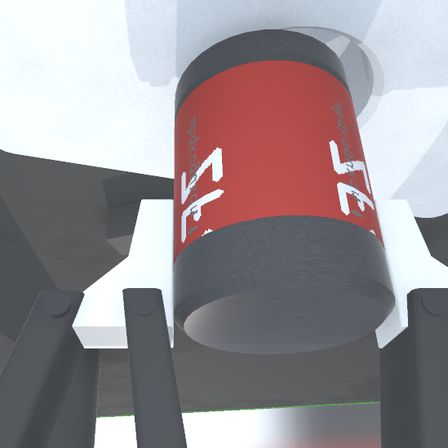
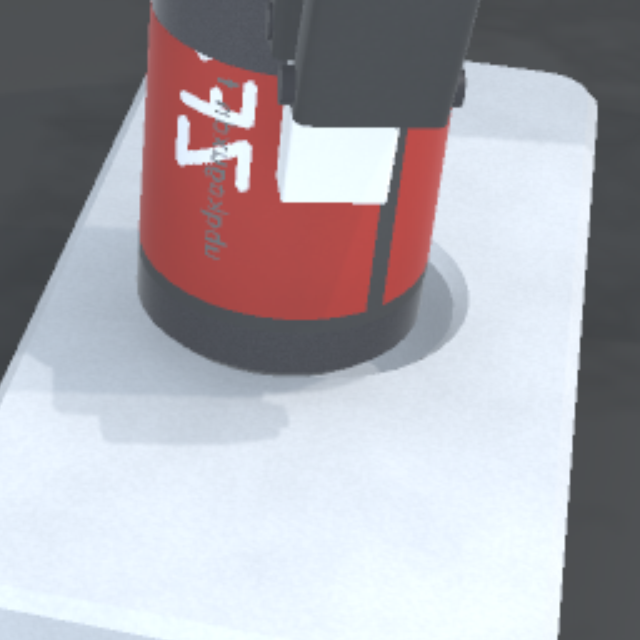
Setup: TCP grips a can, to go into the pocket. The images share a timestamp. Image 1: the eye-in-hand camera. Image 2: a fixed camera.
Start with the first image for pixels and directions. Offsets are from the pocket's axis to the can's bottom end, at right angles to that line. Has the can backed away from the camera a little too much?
No
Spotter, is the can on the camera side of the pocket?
Yes
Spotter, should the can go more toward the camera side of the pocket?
No
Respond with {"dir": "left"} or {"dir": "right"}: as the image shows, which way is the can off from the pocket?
{"dir": "left"}
